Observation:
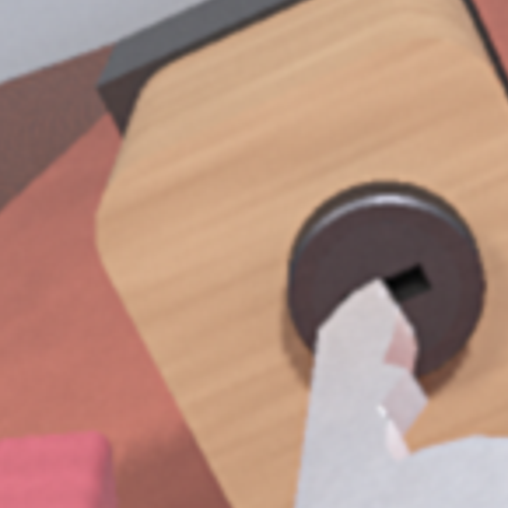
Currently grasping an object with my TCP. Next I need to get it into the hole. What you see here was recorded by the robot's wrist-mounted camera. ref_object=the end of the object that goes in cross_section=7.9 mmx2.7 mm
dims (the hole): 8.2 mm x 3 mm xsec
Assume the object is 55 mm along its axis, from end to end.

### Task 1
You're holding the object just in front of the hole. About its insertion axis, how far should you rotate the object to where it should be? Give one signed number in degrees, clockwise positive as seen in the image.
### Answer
+7.1°
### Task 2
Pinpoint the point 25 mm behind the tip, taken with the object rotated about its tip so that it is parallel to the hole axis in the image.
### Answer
(394, 481)
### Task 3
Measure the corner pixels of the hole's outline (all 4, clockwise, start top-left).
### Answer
(340, 297), (420, 261), (433, 288), (354, 324)
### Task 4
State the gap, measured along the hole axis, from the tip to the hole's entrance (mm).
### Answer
23.6 mm
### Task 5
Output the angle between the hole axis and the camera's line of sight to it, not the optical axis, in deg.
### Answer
24.8°
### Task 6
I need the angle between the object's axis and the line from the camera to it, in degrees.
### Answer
24.5°
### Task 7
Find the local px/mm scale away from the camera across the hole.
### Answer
10.0
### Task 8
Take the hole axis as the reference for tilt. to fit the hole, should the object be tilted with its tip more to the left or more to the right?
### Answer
left
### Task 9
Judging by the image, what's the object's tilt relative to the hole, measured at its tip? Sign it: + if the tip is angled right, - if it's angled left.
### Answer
4.1°
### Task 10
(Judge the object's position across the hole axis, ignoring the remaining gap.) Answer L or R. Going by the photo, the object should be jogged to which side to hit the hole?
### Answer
R
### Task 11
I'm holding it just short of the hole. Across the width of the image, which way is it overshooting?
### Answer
To the left.
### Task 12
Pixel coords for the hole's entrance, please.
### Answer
(387, 293)
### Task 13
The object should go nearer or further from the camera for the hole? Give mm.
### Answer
Further, 10.4 mm.
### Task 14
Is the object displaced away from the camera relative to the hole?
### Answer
No
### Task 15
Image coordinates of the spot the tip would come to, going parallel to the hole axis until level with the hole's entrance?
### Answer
(362, 189)
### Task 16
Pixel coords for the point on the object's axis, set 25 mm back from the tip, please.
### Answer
(364, 479)
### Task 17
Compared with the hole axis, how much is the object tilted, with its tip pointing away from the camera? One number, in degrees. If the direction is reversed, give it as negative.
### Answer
0.8
